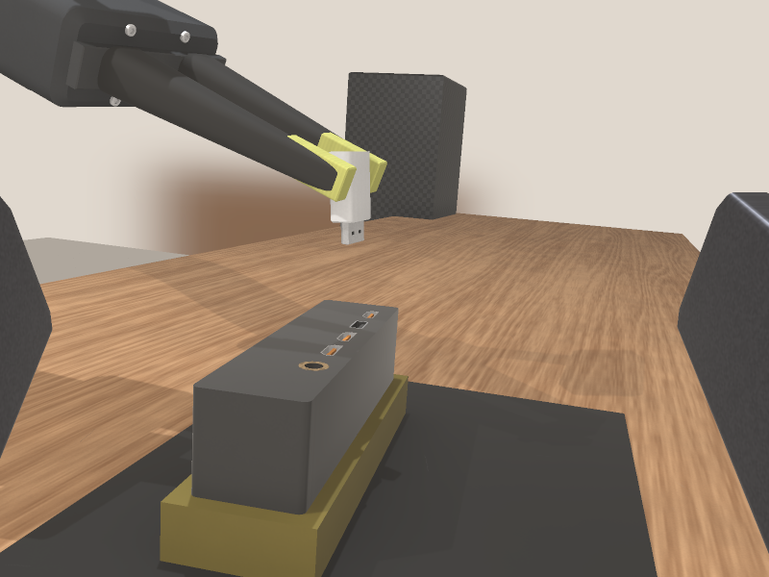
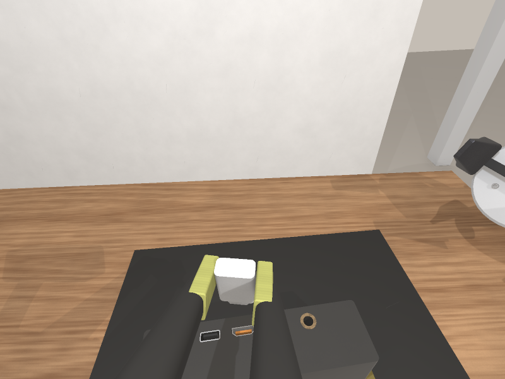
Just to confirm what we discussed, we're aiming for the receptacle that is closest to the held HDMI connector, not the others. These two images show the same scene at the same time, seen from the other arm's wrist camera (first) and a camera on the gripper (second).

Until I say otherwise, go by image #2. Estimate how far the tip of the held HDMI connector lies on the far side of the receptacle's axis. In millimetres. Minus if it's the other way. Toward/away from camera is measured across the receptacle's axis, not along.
0.0
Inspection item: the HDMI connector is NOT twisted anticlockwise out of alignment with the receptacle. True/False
True
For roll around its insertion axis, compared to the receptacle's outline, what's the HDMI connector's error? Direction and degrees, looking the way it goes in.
Clockwise 13°
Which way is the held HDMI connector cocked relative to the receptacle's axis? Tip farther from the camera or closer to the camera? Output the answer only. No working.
farther
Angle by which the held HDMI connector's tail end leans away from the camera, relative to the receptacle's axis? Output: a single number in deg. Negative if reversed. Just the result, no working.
-5
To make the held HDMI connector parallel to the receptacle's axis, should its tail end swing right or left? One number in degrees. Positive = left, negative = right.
1
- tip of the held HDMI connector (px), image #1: [351, 242]
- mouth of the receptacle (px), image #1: [346, 336]
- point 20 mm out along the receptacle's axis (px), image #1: [348, 290]
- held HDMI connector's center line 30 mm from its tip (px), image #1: [349, 168]
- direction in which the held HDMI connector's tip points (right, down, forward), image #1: [0.02, 0.98, 0.19]
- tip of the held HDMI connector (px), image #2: [238, 300]
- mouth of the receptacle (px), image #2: [243, 330]
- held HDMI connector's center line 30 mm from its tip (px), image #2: [235, 274]
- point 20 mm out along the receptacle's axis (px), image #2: [241, 317]
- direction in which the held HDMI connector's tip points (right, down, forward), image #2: [0.02, 0.73, 0.68]
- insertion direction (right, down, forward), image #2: [0.05, 0.78, 0.62]
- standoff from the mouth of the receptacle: 40.2 mm
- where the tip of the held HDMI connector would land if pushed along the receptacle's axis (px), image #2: [243, 330]
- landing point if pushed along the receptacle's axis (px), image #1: [346, 336]
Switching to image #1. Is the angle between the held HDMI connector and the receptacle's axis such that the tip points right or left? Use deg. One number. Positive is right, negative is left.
5
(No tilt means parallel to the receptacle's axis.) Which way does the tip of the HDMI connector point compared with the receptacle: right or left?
Right
